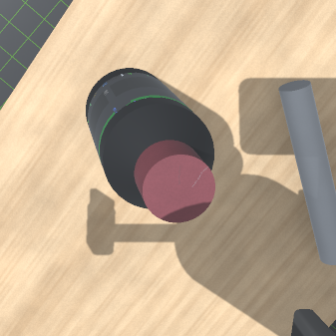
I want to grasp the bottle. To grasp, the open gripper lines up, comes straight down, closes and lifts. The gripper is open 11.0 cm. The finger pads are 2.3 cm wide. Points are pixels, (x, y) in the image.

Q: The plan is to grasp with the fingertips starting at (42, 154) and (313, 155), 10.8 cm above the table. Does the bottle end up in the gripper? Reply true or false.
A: true
